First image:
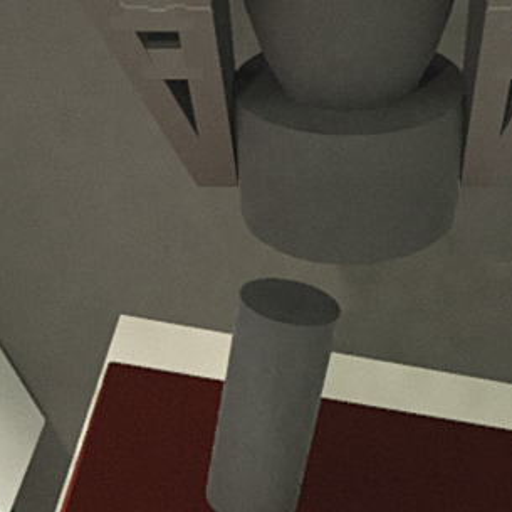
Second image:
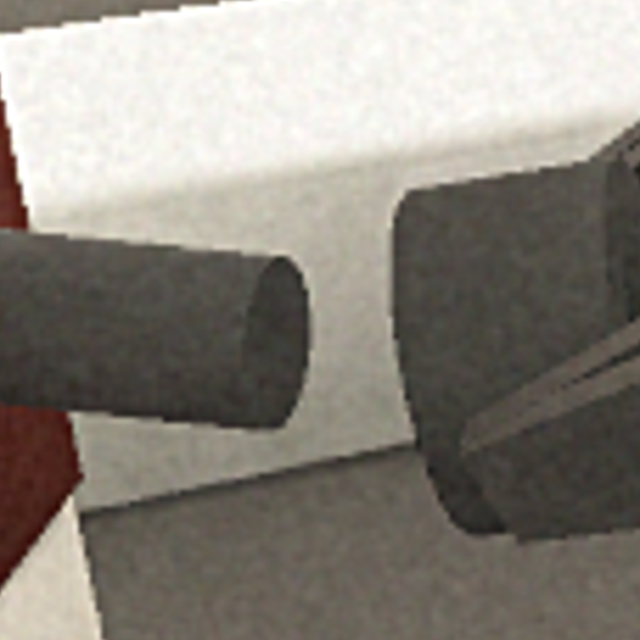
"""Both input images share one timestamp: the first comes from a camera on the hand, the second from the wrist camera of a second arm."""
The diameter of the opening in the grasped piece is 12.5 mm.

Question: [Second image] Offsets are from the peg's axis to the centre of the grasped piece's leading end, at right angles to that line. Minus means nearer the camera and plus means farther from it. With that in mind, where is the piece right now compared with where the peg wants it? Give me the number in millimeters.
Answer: -5 mm
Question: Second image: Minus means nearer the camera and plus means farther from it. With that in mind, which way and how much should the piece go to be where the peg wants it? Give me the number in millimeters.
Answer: +5 mm
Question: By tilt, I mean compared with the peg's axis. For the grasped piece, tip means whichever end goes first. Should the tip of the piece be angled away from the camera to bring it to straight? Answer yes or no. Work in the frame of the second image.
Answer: yes
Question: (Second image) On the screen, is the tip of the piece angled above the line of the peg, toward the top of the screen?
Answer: No
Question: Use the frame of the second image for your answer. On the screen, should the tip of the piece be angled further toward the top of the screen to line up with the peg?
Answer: Yes
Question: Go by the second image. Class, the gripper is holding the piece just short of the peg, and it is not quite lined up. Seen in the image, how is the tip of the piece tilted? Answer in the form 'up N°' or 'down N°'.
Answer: down 14.6°
